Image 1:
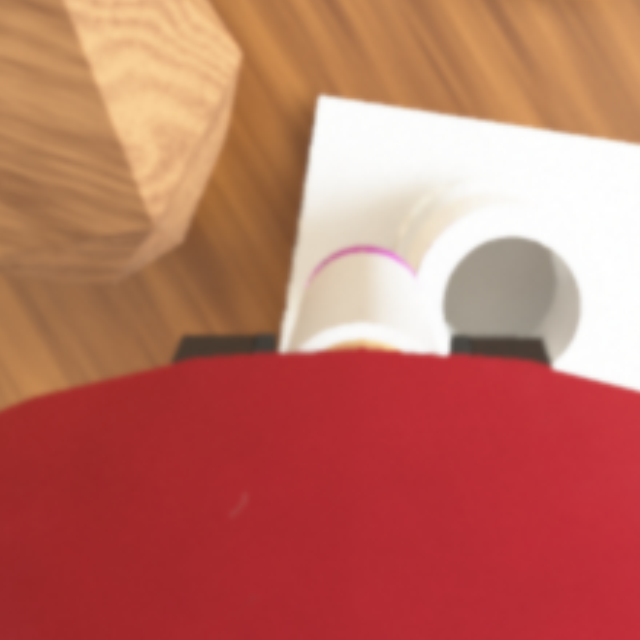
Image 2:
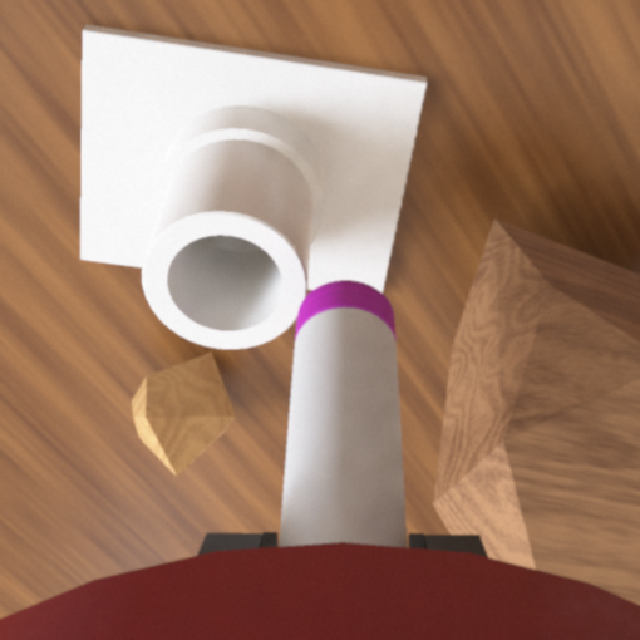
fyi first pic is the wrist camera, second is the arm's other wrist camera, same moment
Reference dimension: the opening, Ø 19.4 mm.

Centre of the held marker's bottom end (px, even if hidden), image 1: (363, 305)
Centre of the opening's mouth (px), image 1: (512, 306)
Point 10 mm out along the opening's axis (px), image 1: (520, 318)
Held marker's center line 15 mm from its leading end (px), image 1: (362, 324)
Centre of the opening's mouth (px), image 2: (225, 284)
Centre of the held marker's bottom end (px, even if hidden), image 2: (345, 316)
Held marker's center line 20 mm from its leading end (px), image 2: (345, 396)
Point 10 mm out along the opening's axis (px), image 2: (218, 319)
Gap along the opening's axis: 7 mm
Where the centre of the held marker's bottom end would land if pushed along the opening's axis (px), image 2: (346, 291)
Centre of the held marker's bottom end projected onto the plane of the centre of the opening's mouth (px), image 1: (363, 297)

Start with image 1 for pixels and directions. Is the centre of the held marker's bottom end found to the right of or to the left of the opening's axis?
Left

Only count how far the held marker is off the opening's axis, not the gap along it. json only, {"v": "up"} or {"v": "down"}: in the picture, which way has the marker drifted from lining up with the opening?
{"v": "up"}
